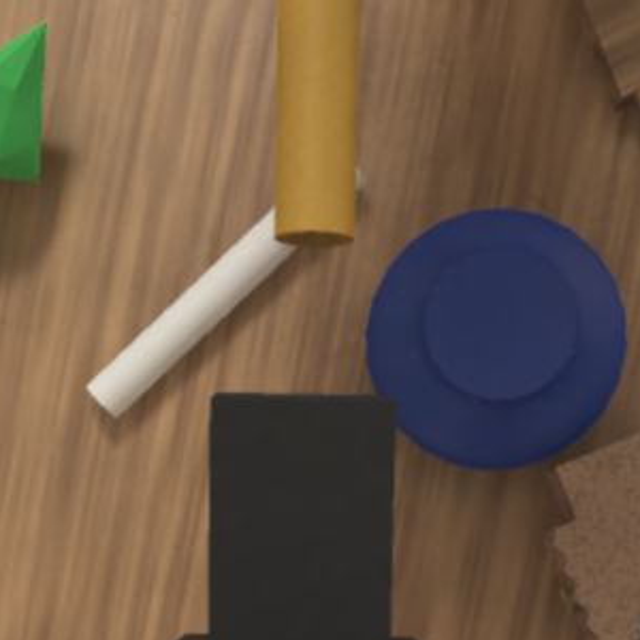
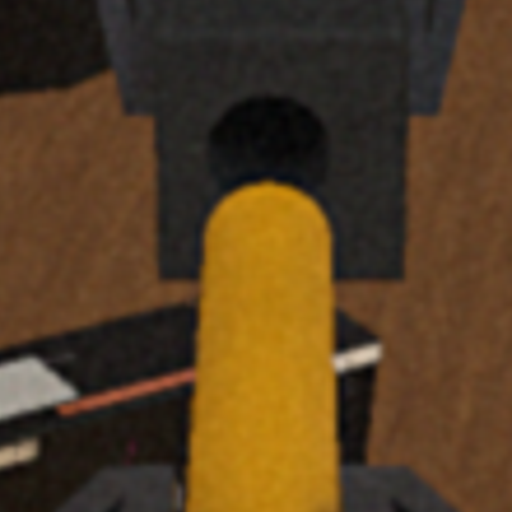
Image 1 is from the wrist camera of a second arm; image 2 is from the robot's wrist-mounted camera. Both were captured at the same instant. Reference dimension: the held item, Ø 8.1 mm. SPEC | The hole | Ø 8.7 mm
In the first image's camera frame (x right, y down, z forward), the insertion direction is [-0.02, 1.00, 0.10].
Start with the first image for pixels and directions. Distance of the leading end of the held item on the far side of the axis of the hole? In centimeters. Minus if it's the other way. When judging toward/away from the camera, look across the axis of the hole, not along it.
-0.01

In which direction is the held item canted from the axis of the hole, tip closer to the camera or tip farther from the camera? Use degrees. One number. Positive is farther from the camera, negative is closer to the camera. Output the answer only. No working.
0.0

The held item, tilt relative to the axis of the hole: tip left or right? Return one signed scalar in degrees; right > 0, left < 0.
-0.2
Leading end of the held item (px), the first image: (314, 239)
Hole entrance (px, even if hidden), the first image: (311, 401)
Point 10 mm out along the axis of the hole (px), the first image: (313, 300)
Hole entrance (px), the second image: (268, 153)
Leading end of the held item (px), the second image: (267, 242)
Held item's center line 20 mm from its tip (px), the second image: (265, 377)
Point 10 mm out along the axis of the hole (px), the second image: (268, 208)
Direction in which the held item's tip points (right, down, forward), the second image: [0.00, -0.45, 0.89]
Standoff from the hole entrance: 1.60 cm
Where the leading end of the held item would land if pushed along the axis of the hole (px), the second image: (268, 152)
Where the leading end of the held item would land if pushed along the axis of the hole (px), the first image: (311, 401)

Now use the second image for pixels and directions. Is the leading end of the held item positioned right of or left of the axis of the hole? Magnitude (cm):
0.00 cm

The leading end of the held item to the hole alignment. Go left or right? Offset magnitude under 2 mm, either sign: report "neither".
neither
